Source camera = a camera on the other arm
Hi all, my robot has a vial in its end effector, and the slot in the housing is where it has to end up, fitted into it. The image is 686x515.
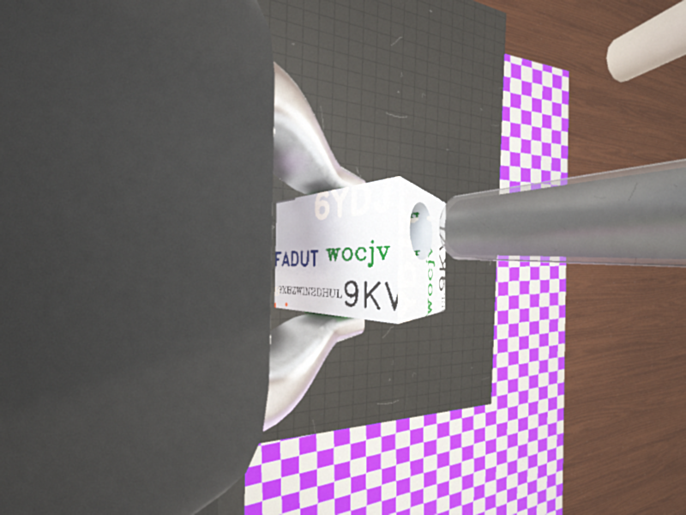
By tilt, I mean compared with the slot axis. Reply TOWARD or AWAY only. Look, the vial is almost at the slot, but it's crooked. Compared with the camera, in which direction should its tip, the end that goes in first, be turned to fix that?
TOWARD
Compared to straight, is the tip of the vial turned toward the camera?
No
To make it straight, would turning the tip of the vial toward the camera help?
Yes
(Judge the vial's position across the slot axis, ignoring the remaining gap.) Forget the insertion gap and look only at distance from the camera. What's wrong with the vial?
Too close to the camera.
